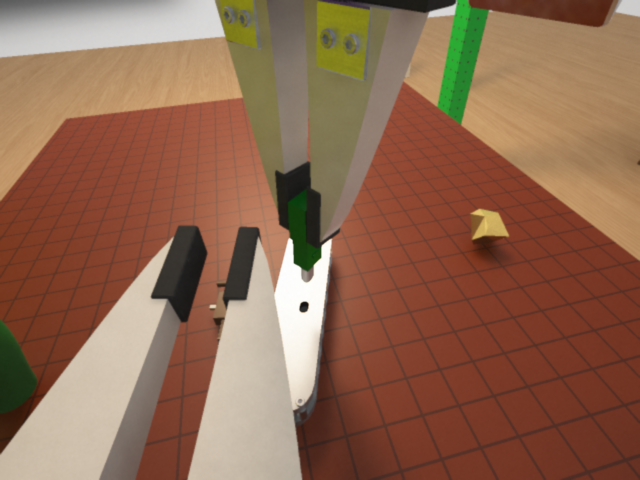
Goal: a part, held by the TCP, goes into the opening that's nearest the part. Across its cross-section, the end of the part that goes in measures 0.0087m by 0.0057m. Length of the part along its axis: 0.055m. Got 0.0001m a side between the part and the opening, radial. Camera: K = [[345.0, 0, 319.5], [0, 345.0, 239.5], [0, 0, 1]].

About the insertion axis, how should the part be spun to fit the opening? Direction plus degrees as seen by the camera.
CCW 29.9°
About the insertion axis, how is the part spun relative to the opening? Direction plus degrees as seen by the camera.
CW 29.9°
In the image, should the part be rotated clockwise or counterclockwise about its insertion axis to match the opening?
counterclockwise
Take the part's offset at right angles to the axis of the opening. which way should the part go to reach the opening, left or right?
left
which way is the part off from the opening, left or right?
right
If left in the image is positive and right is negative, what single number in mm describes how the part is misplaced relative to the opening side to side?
-3.7 mm
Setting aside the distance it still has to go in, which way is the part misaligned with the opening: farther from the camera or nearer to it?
Farther
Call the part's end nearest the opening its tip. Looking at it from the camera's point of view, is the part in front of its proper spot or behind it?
behind
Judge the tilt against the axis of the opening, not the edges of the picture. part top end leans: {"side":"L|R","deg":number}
{"side":"R","deg":3.3}
